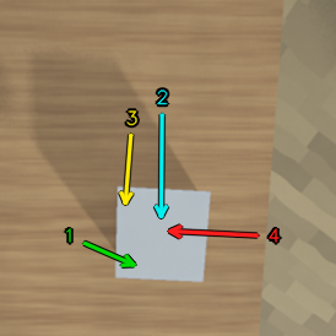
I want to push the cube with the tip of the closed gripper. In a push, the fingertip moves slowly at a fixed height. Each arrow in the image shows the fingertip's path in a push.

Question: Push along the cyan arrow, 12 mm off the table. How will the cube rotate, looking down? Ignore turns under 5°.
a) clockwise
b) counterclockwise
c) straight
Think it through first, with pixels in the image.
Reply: The push goes from (162, 115) to (161, 216).
In the image, it goes mostly down.
The center of mass is at (161, 231).
The push's line passes through the center of mass.
Pushing down, through the center of mass, slides it with almost no turn.
Answer: c
